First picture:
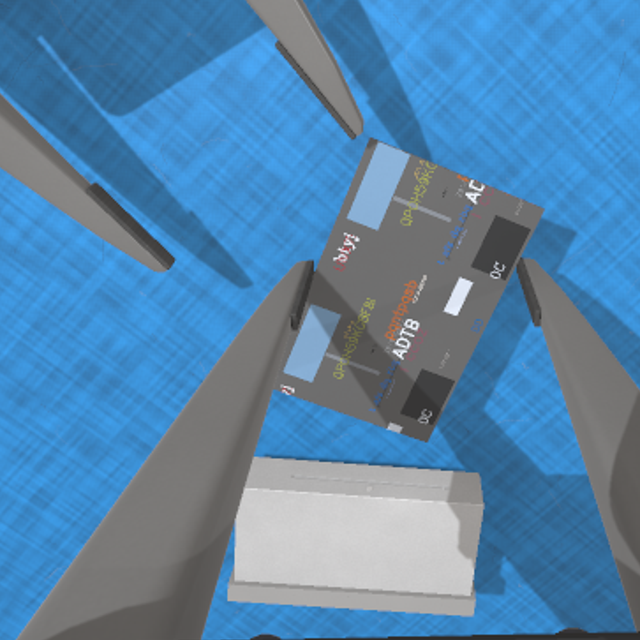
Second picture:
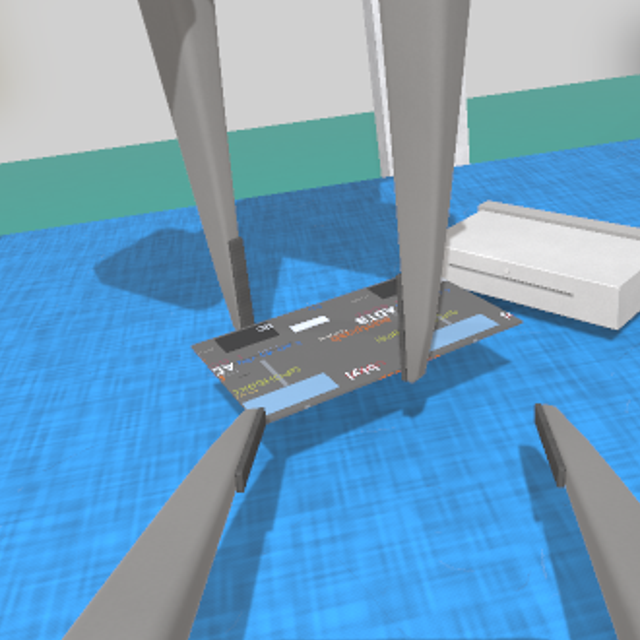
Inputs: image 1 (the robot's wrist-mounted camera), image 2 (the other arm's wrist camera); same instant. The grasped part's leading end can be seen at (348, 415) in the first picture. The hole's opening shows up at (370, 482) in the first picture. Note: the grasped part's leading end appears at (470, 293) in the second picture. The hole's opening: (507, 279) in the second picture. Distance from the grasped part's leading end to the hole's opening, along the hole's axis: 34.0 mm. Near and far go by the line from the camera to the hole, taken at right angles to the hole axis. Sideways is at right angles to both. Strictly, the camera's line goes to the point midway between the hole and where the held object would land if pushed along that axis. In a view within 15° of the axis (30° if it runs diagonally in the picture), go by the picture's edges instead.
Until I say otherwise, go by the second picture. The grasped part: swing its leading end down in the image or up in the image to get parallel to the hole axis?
Up
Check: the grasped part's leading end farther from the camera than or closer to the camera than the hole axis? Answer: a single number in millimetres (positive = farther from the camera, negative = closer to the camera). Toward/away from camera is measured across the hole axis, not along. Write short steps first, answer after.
The second picture: leading end at (470, 293), hole at (507, 279)
The first picture: leading end at (348, 415), hole at (370, 482)
Let g be the gap along the axis, d the offset away from the second picture's camera, and s the offset downward in the second picture
s ≈ -3.1 mm
In the second picture it looks 12.5 mm out along the axis: 0.67 g + 0.74 d + 0.01 s = 12.5
In the first picture it looks -8.7 mm across the axis (right is positive): 0.78 d - 0.63 s = -8.7
Solving: g = 33.8 mm, d = -13.7 mm
Answer: -13.7
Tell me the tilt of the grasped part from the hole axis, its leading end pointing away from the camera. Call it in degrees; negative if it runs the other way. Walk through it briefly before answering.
If it were straight, the grasped part would be seen about 45° from end-on
It's seen about 59° from end-on
Its tail end leans 59 - 45 = 14° farther from the camera, so its leading end points closer to the camera
Answer: -14
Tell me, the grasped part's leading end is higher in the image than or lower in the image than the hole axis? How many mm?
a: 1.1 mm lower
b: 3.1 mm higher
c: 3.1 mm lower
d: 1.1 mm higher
b
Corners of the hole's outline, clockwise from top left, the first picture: (294, 475), (445, 485), (446, 488), (293, 478)
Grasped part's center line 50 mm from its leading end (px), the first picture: (409, 281)
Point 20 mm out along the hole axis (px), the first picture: (374, 432)
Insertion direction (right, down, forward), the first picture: [-0.10, 0.96, 0.28]
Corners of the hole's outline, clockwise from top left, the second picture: (450, 263), (570, 293), (570, 297), (450, 267)
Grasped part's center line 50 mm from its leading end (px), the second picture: (335, 341)
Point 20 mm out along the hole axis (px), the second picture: (475, 300)
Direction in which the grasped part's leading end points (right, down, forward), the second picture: [0.84, -0.31, 0.44]
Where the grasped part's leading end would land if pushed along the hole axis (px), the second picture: (526, 256)
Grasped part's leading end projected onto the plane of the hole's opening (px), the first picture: (341, 503)
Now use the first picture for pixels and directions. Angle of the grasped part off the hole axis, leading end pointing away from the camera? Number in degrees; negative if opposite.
1
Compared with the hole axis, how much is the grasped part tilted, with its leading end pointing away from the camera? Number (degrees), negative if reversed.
1
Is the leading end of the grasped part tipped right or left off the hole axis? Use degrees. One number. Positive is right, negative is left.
-17
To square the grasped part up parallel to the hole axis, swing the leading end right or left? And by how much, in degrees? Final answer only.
Right, 17 degrees
